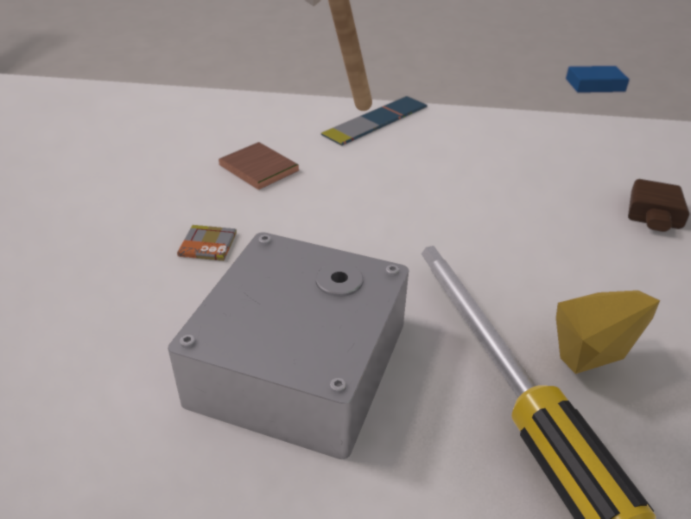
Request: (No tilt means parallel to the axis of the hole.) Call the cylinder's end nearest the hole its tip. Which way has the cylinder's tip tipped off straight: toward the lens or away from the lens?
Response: Away from the lens, by 13°.
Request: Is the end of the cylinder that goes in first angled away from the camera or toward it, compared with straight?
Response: away
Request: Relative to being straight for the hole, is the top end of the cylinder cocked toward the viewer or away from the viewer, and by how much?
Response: Toward the viewer, 13°
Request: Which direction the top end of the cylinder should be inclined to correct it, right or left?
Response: It should be inclined to the right.
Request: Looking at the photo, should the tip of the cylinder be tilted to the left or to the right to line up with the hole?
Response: To the left.
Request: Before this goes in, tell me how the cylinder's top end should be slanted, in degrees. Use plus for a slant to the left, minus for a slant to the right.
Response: -13°
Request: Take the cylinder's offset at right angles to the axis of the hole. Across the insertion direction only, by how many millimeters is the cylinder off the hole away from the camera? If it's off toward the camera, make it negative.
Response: -8 mm
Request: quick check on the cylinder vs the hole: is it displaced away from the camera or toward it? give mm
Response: toward the camera, 8 mm
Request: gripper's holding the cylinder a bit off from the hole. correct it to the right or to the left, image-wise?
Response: to the left
